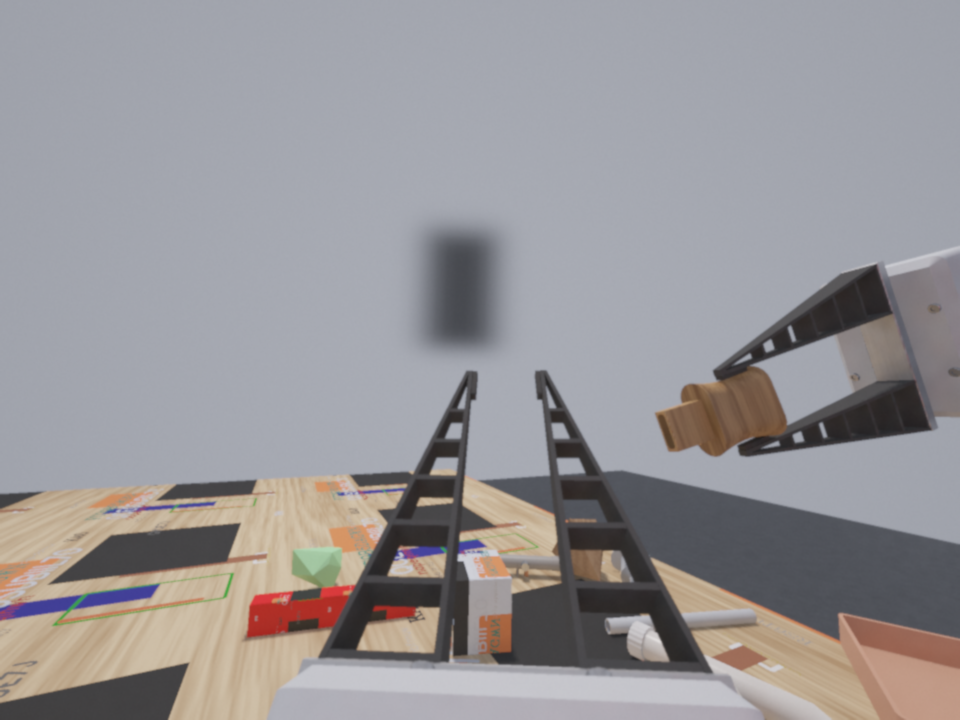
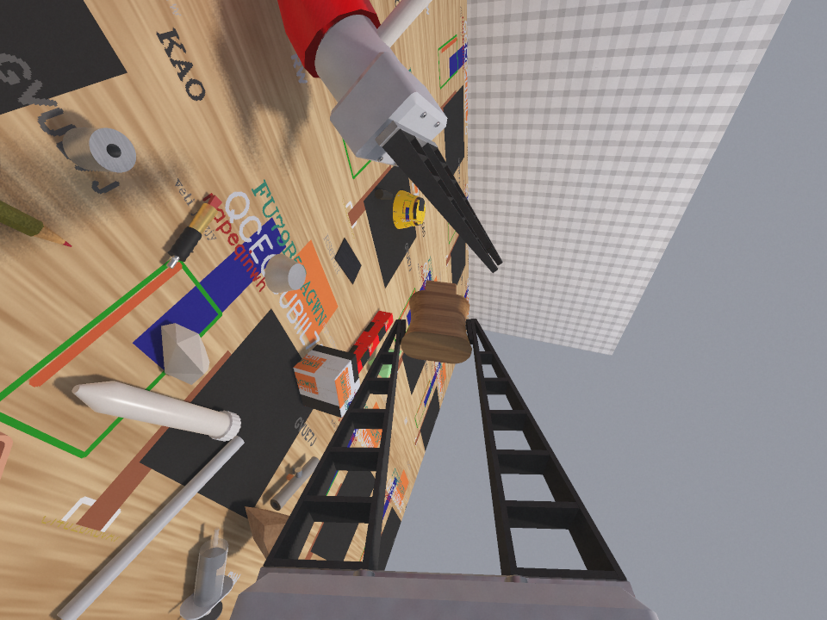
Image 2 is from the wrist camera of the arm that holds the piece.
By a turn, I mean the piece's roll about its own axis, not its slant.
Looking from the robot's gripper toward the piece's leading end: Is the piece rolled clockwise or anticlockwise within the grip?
Clockwise
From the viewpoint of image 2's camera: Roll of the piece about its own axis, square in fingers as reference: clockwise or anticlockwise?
Clockwise
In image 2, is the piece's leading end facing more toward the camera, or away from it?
Away
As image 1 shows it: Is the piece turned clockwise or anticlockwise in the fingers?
Anticlockwise
